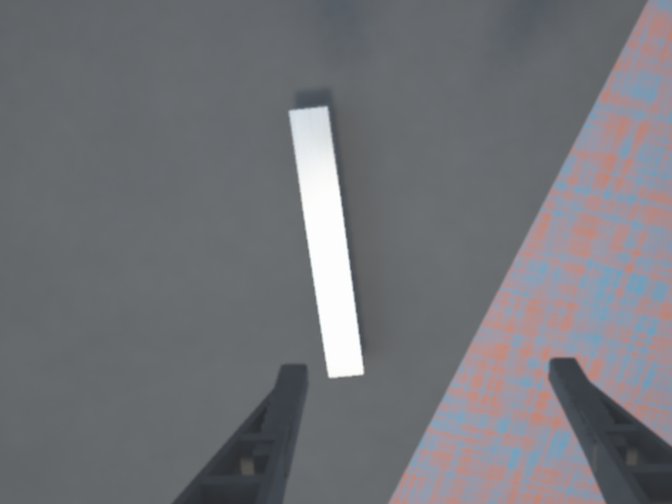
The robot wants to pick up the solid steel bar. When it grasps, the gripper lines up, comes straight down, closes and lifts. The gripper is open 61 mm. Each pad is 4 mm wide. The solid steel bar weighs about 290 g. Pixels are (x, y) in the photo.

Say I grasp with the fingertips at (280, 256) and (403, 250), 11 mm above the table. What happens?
It's held firmly, and lifts cleanly.
